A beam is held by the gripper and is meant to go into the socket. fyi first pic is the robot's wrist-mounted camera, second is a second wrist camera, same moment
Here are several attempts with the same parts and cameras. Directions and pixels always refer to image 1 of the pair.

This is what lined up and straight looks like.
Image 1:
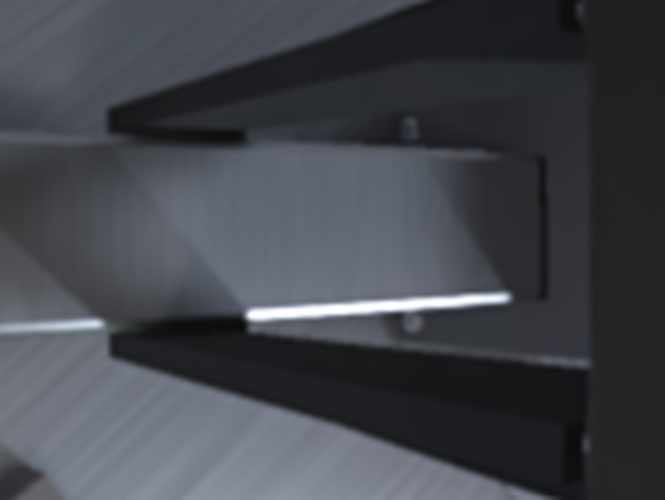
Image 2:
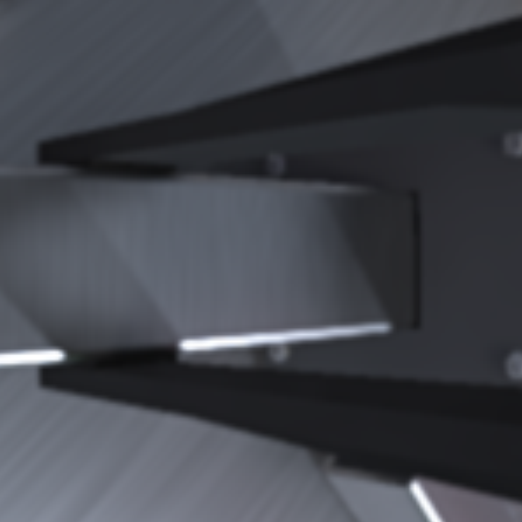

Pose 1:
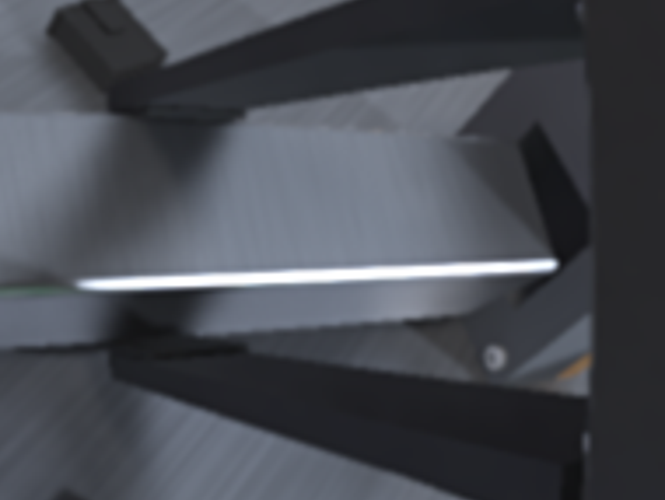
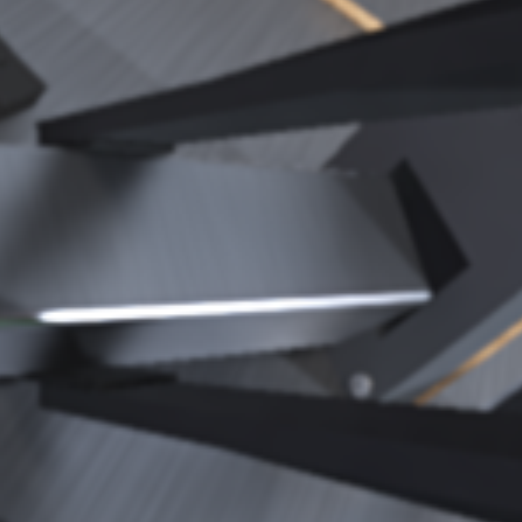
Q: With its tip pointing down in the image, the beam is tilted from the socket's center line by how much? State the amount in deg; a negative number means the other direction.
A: 0
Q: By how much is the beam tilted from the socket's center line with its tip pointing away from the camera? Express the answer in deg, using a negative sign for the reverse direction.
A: 0
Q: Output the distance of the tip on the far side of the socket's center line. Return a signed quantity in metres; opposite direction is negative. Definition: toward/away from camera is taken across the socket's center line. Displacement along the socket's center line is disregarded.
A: 0.003
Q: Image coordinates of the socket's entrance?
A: [527, 216]
